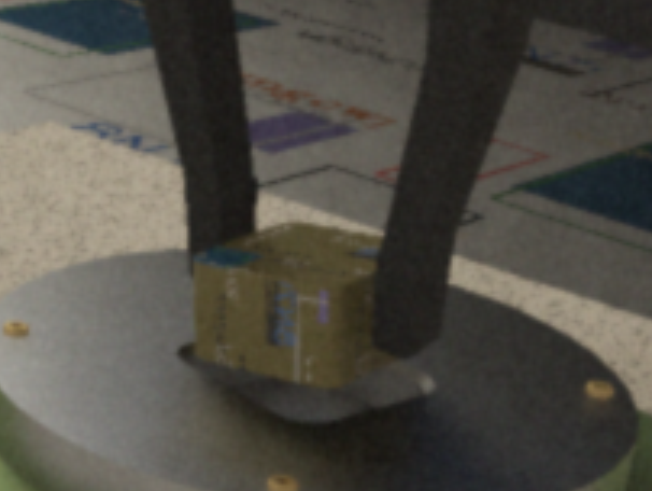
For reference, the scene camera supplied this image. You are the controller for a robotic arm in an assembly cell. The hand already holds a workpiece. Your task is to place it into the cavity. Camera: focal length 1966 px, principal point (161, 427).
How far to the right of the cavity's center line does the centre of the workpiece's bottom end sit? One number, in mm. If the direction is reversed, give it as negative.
+0.3

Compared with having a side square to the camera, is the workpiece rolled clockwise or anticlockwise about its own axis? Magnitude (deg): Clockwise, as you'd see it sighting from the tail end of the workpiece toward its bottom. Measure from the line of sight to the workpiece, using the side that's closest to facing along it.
clockwise, 35 deg

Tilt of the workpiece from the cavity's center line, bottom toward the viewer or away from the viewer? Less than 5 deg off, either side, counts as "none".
none

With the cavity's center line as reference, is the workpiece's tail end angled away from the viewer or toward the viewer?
away

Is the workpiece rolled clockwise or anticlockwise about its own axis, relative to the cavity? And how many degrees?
anticlockwise, 10 deg

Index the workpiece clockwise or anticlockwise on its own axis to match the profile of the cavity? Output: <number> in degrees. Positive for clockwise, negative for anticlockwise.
+10

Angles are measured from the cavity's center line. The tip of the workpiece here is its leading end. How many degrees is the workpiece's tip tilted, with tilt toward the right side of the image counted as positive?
7°

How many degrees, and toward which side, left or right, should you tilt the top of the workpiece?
7 degrees, right

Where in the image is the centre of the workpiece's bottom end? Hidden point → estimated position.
(309, 349)

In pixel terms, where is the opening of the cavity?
(305, 368)

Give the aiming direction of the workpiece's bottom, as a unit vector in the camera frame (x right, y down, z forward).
[0.02, 0.93, 0.36]

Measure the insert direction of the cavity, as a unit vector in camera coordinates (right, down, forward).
[-0.10, 0.90, 0.42]

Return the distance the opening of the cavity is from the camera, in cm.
44.4 cm

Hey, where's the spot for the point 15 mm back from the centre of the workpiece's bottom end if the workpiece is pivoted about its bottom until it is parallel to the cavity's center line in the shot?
(318, 287)

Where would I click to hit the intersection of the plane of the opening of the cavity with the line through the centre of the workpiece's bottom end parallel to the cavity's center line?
(306, 372)
